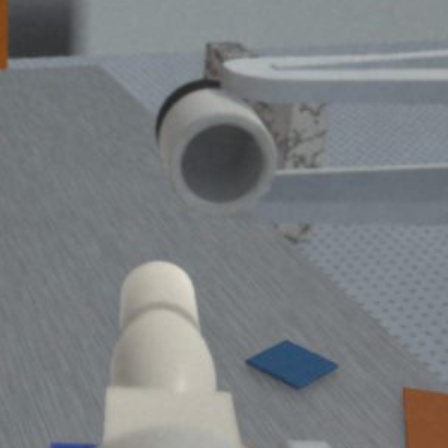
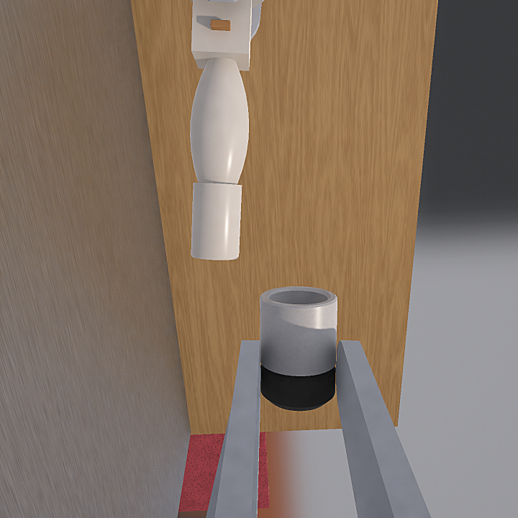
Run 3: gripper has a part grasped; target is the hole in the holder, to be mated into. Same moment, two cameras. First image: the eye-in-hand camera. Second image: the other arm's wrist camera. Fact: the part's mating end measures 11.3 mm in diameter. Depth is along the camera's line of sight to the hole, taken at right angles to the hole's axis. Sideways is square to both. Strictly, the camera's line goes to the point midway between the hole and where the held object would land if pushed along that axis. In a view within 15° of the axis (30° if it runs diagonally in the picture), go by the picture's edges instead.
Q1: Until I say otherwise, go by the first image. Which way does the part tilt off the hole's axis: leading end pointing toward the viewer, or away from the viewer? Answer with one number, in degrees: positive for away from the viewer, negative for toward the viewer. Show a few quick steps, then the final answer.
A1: Leading end at [157, 293]
30 mm back along its center line: [162, 380]
If it were straight, that would be at [178, 391]
The difference has a component of 15.4 px toward the viewer
At about 6.76 px/mm, that's 15.4 / 6.76 = 2.3 mm
Its rear end leans asin(2.3 / 30) = 4° that way, so its leading end points away from the viewer
Answer: 4
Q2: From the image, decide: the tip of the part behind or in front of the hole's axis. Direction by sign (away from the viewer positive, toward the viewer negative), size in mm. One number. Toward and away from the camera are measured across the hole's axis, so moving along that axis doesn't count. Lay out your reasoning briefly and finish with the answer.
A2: The first image: leading end at [157, 293], hole at [222, 165]
The second image: leading end at [214, 257], hole at [298, 295]
Let g be the gap along the axis, d the offset away from the first image's camera, and s the offset to the right in the first image
s ≈ -15.8 mm
In the first image it looks 13.6 mm out along the axis: 0.34 g + 0.93 d + 0.14 s = 13.6
In the second image it looks 8.7 mm out along the axis: 0.96 g - 0.11 d - 0.24 s = 8.7
Solving: g = 6.8 mm, d = 14.5 mm
Answer: 14.5
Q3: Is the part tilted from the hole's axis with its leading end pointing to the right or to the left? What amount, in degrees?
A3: 3° right
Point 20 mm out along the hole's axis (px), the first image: [244, 209]
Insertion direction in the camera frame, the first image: [0.02, -0.39, 0.92]
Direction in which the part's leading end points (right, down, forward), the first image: [0.09, -0.33, 0.94]
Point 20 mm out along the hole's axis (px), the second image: [299, 204]
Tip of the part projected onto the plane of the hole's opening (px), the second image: [215, 285]
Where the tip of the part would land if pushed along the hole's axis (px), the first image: [153, 276]
